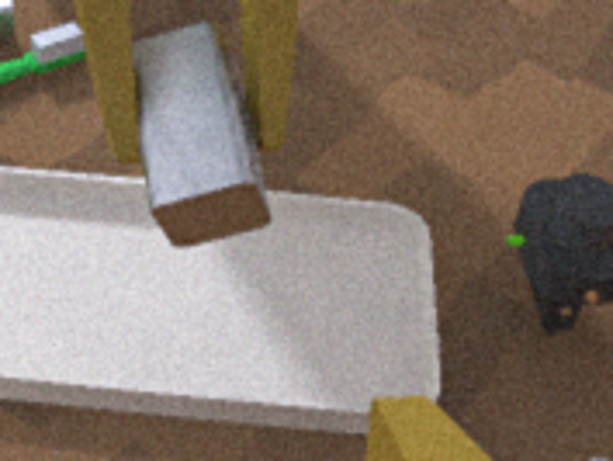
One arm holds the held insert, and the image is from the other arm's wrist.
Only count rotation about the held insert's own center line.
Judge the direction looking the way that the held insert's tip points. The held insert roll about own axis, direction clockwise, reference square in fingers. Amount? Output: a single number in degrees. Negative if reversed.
+20.6

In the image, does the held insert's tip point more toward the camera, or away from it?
toward

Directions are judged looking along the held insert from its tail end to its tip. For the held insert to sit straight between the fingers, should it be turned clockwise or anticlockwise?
anticlockwise

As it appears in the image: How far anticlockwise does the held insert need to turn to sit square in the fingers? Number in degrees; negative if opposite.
-20.6
